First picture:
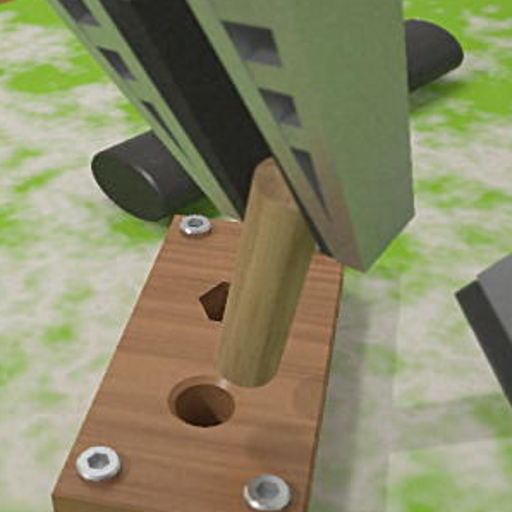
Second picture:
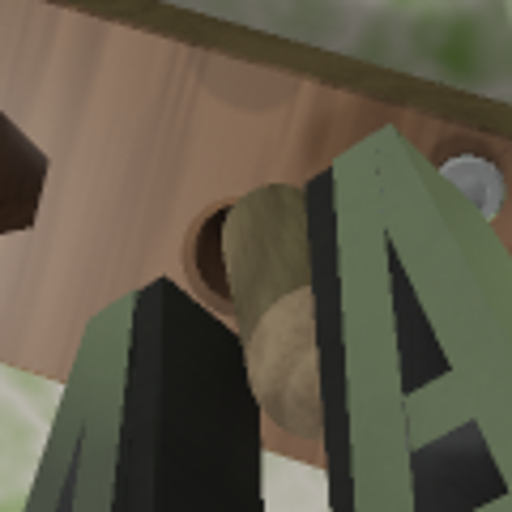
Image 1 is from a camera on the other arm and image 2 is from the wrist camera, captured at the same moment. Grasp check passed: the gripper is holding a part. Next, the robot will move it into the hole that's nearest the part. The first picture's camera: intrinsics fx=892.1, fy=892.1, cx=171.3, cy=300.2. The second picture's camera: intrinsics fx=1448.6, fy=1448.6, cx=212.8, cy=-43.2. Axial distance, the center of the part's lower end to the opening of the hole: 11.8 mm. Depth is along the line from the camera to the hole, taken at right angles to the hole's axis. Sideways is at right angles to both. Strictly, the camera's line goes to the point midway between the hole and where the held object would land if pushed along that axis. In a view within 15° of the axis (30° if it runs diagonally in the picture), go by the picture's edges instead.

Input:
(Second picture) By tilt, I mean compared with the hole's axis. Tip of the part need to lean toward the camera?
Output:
Yes
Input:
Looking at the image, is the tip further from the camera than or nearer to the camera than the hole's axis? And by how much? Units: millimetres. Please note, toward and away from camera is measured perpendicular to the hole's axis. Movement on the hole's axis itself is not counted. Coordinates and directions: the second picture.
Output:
7 mm nearer
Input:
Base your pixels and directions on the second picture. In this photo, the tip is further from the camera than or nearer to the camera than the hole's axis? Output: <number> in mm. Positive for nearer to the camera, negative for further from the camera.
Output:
7
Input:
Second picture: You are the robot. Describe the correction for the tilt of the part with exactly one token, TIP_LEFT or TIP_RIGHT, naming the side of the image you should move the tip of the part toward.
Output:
TIP_RIGHT
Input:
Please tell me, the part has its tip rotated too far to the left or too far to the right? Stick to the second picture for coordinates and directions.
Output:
Too far to the left.
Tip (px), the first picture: [246, 361]
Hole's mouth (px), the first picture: [204, 400]
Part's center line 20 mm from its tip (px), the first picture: [271, 267]
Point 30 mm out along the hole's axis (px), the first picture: [205, 242]
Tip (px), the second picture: [277, 239]
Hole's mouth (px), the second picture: [244, 258]
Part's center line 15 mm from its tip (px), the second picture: [294, 283]
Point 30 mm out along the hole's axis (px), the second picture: [187, 395]
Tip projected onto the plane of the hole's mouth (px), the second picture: [292, 198]
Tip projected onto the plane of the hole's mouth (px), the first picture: [244, 419]
